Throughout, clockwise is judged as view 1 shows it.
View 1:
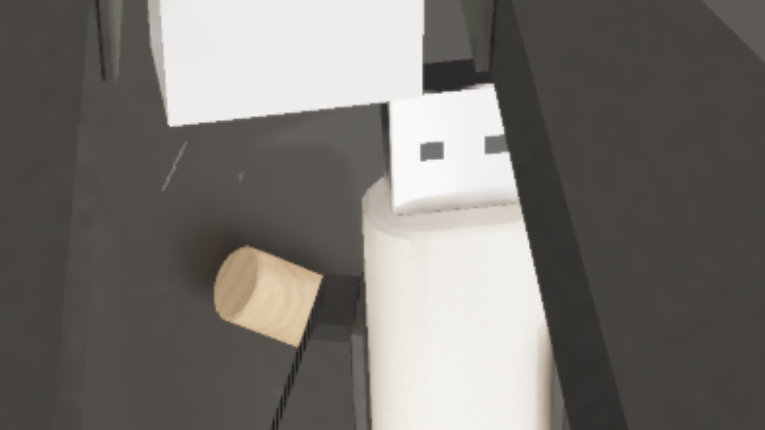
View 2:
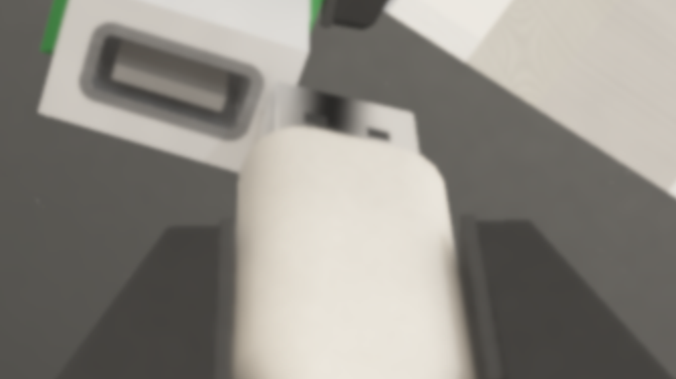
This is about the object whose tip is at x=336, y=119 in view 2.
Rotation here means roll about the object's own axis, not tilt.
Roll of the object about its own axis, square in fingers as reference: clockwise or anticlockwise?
anticlockwise
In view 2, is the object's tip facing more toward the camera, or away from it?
away
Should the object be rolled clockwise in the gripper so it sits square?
yes
